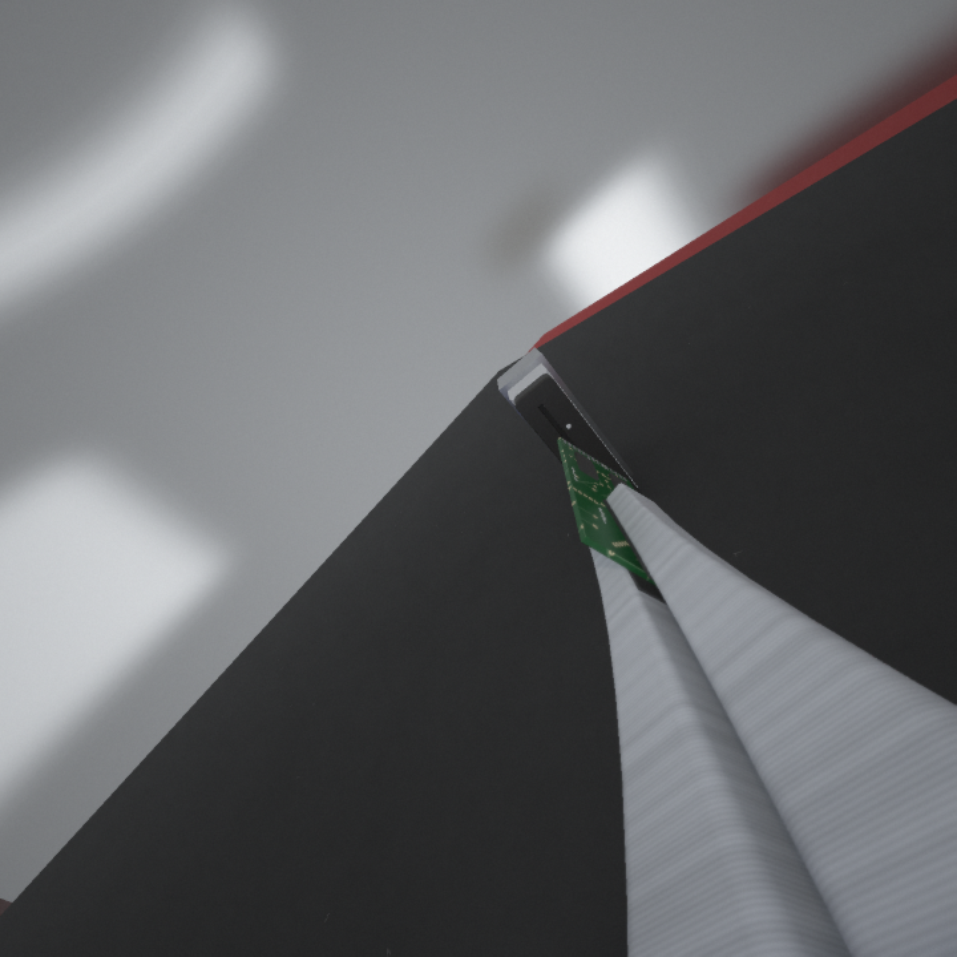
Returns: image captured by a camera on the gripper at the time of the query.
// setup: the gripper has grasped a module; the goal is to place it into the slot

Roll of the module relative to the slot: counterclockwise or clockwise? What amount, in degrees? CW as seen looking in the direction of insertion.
18° counterclockwise
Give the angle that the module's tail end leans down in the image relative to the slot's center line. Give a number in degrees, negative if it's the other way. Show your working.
Tip at [593, 460]
50 mm back along its center line: [625, 533]
If it were straight, that would be at [645, 536]
The difference has a component of 1.7 px up in the image
At about 3.57 px/mm, that's 1.7 / 3.57 = 0.5 mm
Its tail end leans asin(0.5 / 50) = 1° that way, so its tip points down in the image
Final answer: -1
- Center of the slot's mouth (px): [561, 431]
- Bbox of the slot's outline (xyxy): [538, 404, 582, 457]
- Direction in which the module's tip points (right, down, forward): [0.11, -0.40, 0.91]
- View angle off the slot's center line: 21°
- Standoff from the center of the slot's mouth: 36.2 mm
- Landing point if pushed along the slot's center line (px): [572, 430]
